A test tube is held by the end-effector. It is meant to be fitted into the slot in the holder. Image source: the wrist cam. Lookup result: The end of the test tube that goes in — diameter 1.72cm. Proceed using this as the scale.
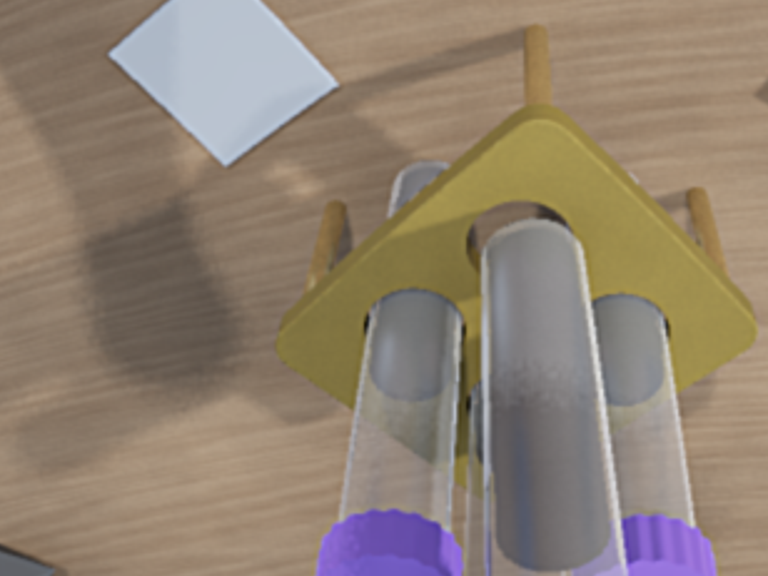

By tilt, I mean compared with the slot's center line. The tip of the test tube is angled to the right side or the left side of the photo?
It is angled to the left side.

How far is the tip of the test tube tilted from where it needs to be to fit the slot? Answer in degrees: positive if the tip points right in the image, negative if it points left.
-2°

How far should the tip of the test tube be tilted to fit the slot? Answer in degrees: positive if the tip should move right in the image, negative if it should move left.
+2°

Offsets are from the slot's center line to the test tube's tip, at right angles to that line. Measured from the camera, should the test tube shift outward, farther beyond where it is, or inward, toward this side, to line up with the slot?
Outward

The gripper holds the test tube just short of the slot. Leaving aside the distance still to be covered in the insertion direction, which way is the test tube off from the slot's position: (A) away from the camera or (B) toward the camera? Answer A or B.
B

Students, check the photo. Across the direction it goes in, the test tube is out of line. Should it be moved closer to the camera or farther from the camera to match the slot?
Farther

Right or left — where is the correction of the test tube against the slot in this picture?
Left
